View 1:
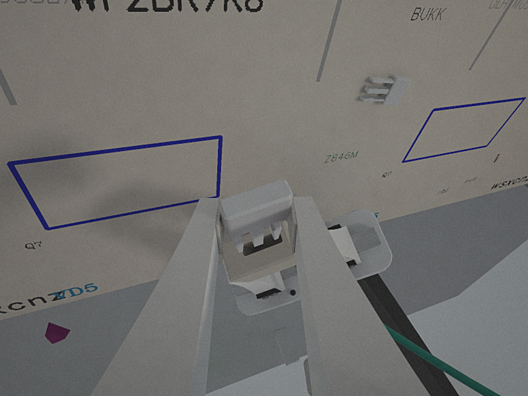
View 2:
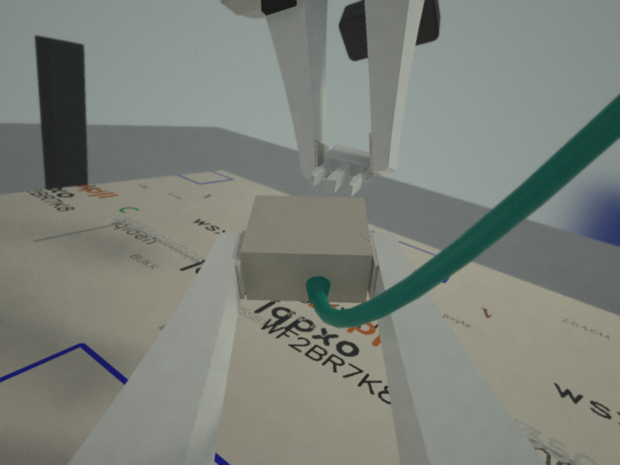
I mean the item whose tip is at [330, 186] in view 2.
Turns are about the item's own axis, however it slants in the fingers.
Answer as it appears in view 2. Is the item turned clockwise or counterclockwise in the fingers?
Clockwise
